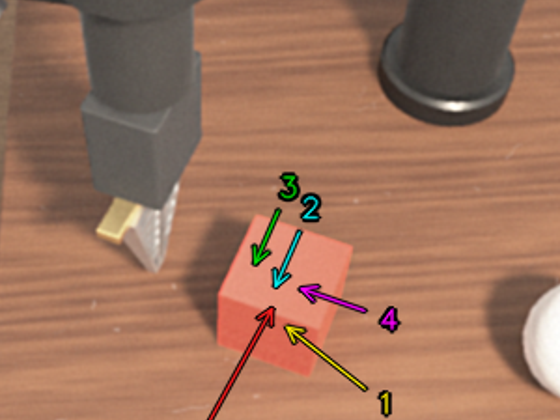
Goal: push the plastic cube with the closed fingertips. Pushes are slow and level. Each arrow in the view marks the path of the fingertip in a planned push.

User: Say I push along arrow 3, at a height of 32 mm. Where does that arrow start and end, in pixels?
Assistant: From (278, 210) to (255, 262)

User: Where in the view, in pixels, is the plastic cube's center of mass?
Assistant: (283, 296)

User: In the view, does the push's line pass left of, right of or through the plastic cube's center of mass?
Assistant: Left of it

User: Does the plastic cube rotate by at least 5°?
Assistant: Yes.
